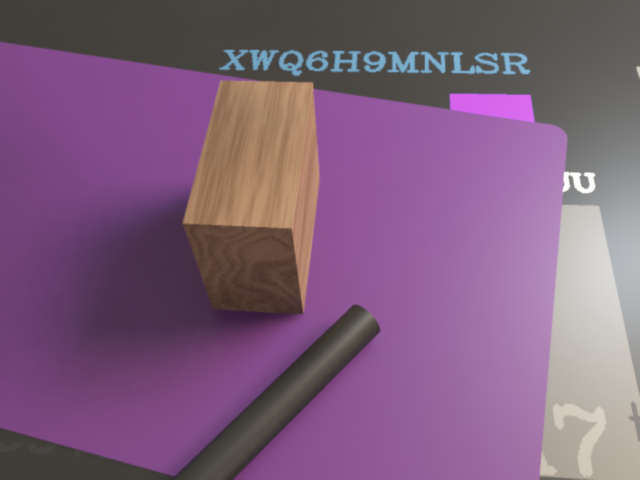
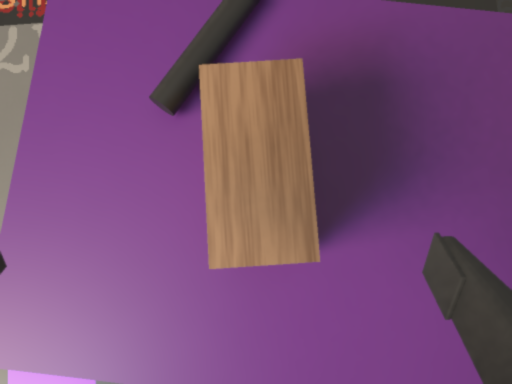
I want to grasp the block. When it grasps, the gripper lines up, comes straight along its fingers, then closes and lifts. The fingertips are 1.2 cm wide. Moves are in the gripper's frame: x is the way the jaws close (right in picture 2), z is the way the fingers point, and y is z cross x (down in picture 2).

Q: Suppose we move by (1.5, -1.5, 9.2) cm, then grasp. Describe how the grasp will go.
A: It's held firmly, and lifts cleanly.
